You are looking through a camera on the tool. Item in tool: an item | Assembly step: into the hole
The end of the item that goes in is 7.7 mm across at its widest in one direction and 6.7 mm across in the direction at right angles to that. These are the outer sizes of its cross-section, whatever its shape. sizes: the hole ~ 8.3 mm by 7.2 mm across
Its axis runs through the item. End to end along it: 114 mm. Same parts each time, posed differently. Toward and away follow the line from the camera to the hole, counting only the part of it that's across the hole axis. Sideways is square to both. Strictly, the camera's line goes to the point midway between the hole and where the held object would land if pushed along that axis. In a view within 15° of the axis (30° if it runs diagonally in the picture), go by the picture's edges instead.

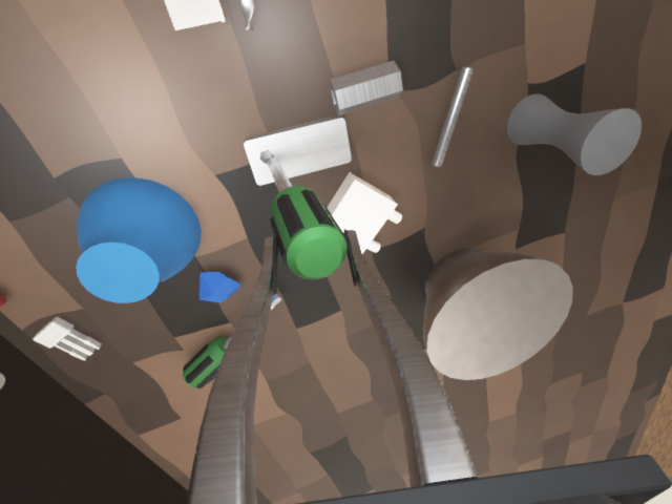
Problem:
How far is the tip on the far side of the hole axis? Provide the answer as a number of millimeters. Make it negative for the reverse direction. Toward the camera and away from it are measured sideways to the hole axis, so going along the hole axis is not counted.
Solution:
2
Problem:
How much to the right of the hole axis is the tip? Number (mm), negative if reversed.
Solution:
3

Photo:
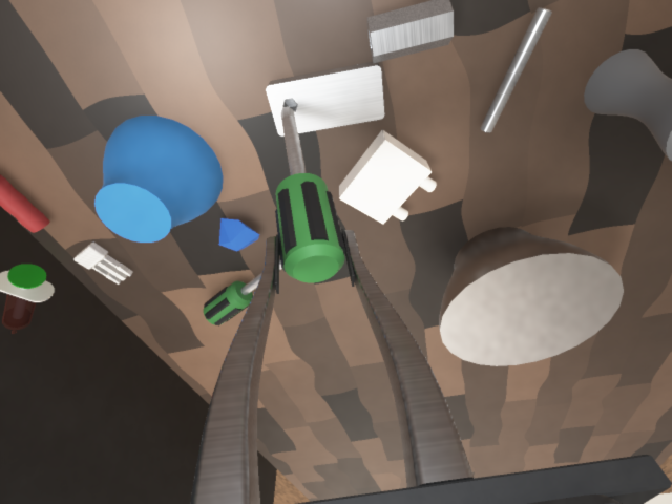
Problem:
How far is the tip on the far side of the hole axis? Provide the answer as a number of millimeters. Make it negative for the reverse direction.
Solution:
2
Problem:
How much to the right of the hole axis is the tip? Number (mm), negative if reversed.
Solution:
-1

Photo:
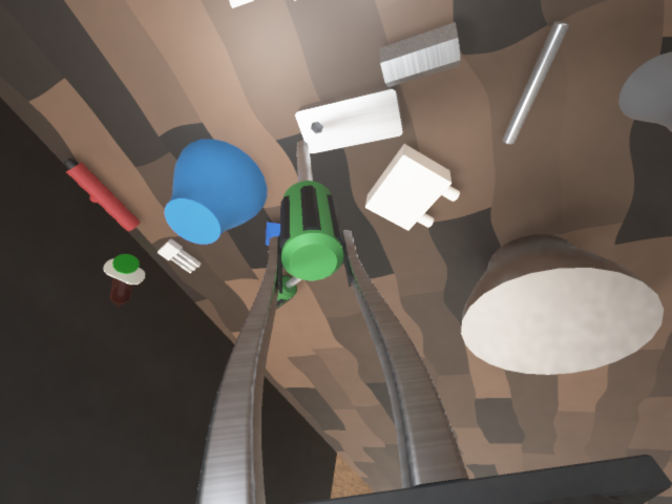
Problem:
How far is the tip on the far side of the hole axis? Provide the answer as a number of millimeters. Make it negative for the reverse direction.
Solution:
4
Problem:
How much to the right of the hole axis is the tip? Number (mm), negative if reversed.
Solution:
-3

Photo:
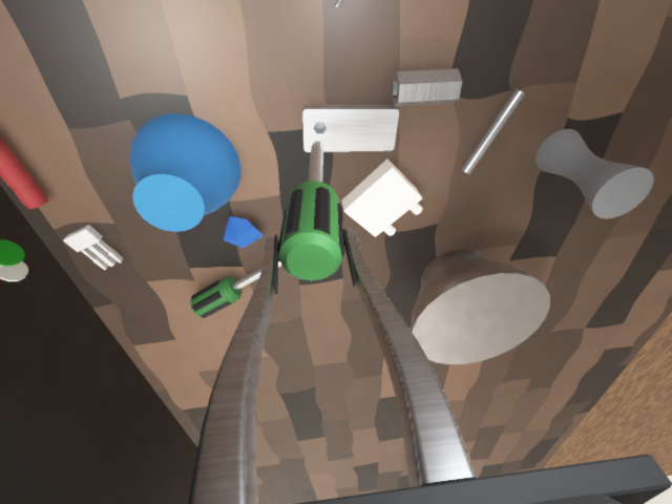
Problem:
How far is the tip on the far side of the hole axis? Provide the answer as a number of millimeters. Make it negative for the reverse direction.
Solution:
0
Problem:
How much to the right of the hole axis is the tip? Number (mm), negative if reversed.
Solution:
-4

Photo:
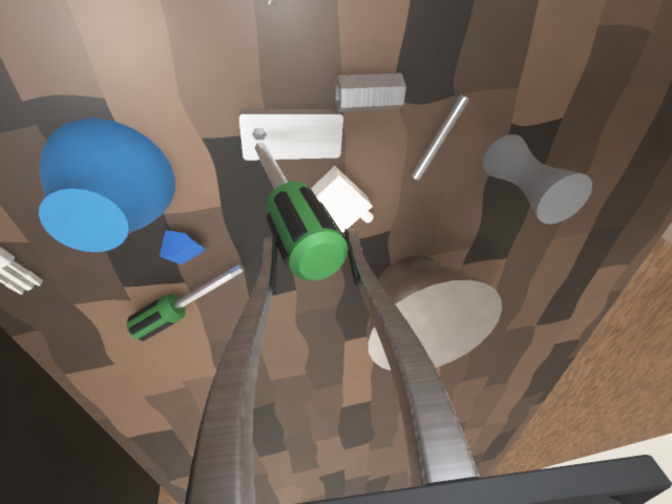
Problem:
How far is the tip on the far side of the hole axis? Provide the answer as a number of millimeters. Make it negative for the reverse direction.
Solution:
2

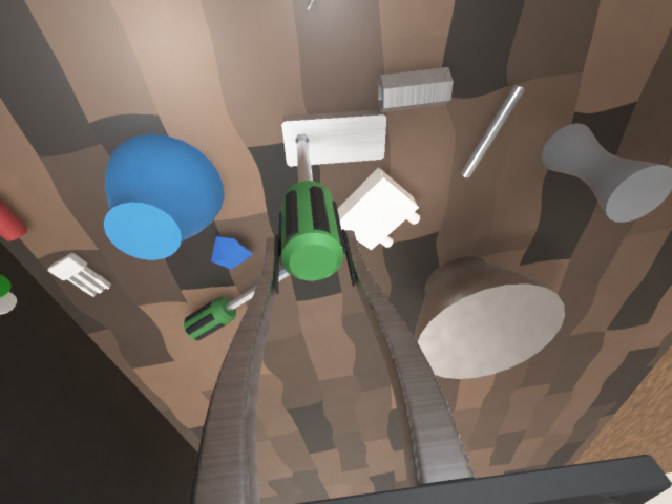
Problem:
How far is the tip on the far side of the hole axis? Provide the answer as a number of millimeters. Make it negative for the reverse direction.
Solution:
0
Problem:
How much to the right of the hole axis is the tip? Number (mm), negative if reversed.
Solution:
0
